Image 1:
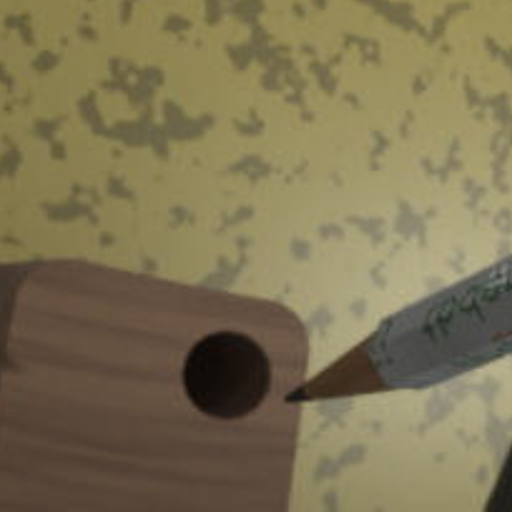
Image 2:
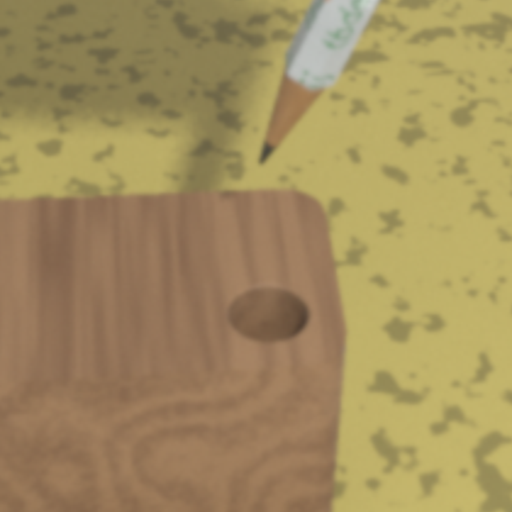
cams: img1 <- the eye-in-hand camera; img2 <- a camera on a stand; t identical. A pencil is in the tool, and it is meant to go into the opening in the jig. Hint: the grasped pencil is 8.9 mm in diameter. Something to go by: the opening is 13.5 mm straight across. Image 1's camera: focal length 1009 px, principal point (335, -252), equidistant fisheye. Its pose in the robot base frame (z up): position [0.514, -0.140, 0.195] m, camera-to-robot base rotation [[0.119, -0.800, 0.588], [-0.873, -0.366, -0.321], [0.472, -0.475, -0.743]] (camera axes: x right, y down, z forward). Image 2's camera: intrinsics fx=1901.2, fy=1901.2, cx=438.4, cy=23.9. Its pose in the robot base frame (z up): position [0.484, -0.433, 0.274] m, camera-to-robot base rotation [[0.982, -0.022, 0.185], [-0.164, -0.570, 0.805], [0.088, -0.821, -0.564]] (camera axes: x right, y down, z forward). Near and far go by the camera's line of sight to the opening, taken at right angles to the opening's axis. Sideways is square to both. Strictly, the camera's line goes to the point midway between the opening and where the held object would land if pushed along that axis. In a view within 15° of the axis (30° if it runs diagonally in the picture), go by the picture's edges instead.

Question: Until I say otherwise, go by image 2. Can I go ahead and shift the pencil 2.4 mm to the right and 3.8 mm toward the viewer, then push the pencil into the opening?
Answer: Not yet. Swing the pencil's rear end 19 deg to the left and 5 deg away from the viewer, pivoting on its leading end. Then make that move, and guide it straight in.
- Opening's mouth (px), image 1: (227, 375)
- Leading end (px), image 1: (287, 399)
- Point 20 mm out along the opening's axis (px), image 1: (287, 384)
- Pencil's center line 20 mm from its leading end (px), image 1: (394, 357)
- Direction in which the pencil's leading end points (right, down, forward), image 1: [-0.59, 0.65, 0.48]
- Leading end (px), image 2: (260, 162)
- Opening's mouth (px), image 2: (268, 312)
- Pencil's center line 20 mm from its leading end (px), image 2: (306, 75)
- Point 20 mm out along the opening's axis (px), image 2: (273, 221)
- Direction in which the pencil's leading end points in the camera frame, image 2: [-0.40, 0.72, 0.57]
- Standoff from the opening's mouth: 29.0 mm
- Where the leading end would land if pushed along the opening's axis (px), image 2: (254, 296)
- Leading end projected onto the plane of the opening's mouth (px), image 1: (198, 383)
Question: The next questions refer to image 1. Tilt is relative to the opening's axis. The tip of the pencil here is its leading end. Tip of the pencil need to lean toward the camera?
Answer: No
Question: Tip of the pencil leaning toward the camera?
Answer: Yes
